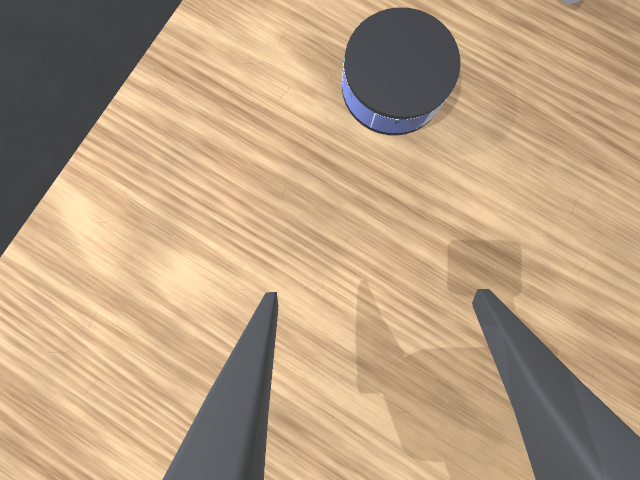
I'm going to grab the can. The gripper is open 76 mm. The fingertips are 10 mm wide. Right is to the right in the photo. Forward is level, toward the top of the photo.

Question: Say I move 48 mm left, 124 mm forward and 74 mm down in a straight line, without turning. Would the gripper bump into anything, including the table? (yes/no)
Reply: no
